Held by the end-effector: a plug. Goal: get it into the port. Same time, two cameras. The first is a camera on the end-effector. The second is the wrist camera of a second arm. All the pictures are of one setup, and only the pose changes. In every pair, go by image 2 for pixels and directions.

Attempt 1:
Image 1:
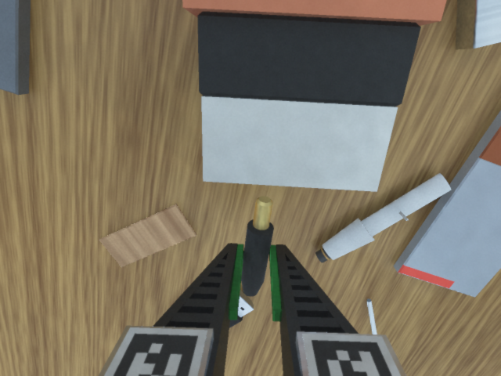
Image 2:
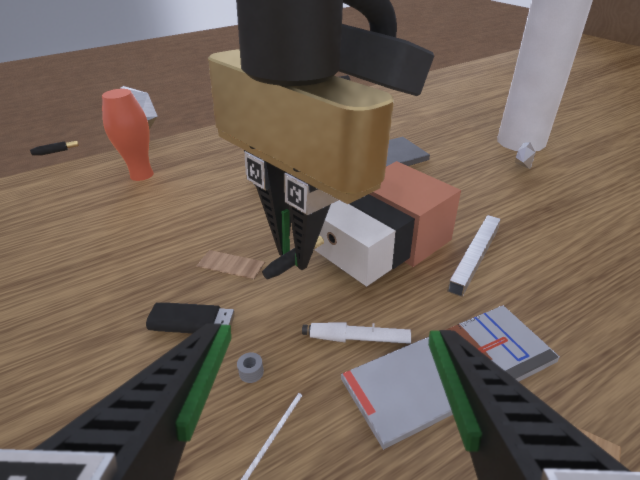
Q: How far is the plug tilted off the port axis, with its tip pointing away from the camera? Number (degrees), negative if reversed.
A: -7.3
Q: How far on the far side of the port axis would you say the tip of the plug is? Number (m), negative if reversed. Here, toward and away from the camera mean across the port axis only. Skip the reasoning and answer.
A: -0.0028
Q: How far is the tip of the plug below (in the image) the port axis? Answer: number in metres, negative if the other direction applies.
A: -0.0026
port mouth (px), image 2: [331, 238]
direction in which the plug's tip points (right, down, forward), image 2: [0.78, -0.49, 0.40]

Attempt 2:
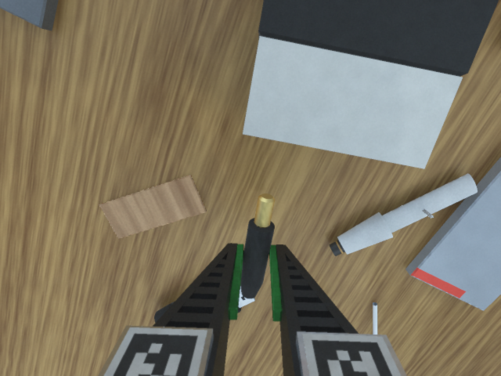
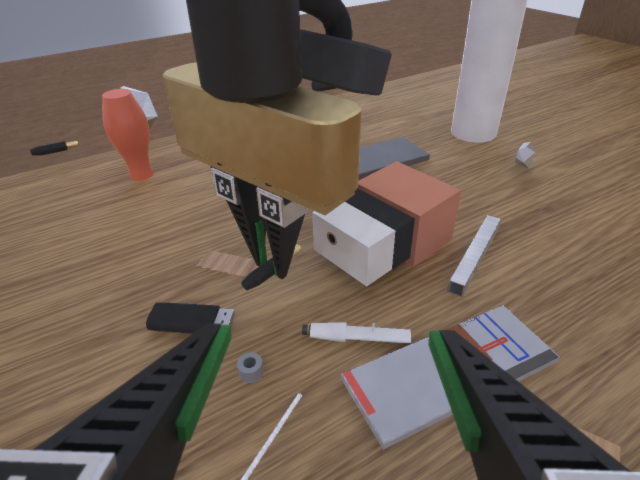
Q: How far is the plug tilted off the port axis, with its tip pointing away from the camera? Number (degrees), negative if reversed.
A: -2.1
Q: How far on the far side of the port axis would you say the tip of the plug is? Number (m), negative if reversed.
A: 0.0051
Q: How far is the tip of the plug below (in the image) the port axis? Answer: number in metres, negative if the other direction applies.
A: -0.0051
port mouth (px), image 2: [331, 238]
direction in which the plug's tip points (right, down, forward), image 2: [0.72, -0.51, 0.48]

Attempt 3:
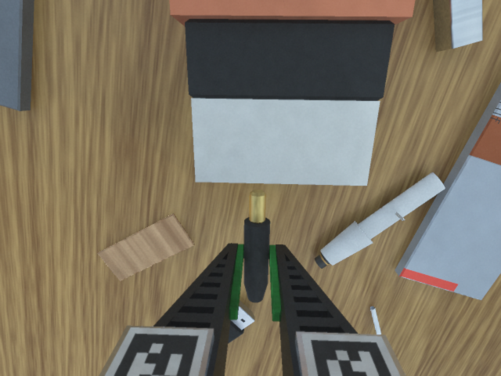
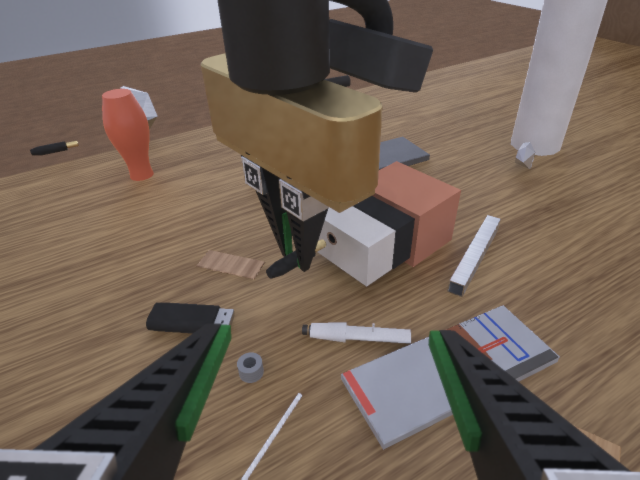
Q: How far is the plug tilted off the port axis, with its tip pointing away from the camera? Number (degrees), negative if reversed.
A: 0.3
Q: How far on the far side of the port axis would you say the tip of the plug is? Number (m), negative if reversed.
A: -0.0001
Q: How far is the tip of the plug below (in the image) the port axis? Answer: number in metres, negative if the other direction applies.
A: -0.0001
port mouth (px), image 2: [331, 238]
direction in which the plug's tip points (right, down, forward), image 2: [0.75, -0.42, 0.52]

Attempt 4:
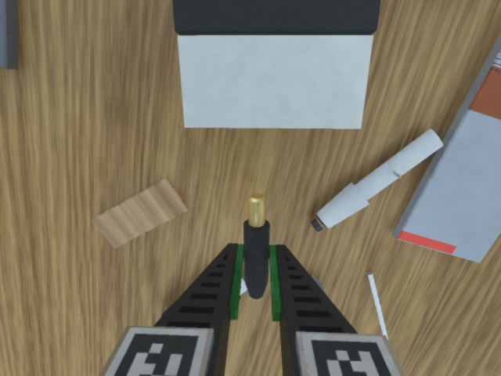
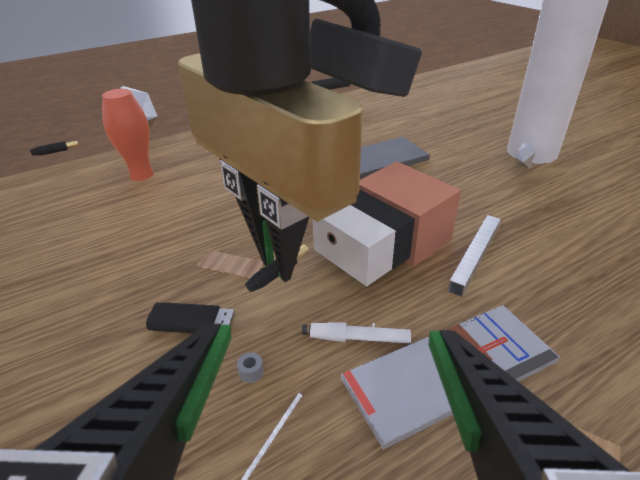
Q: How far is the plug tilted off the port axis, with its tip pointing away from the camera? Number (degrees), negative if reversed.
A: -4.2
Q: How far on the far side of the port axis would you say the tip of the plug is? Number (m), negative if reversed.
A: -0.0064
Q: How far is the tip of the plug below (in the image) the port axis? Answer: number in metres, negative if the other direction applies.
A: -0.0027
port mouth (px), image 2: [331, 238]
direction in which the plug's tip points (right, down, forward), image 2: [0.74, -0.51, 0.44]
